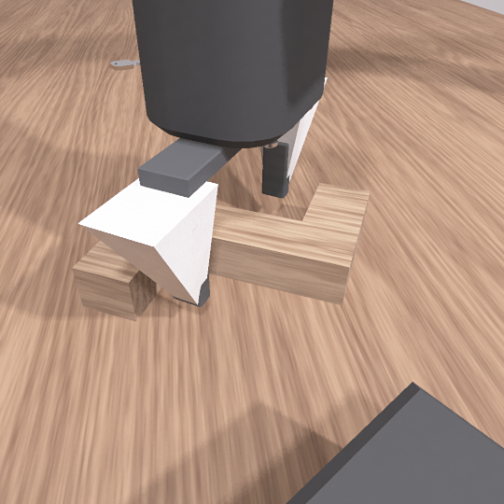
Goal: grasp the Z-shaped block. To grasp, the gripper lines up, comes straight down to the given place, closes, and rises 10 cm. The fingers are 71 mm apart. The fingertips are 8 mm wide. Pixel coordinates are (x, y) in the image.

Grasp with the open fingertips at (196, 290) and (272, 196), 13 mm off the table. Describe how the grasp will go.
It's held firmly, and lifts cleanly.
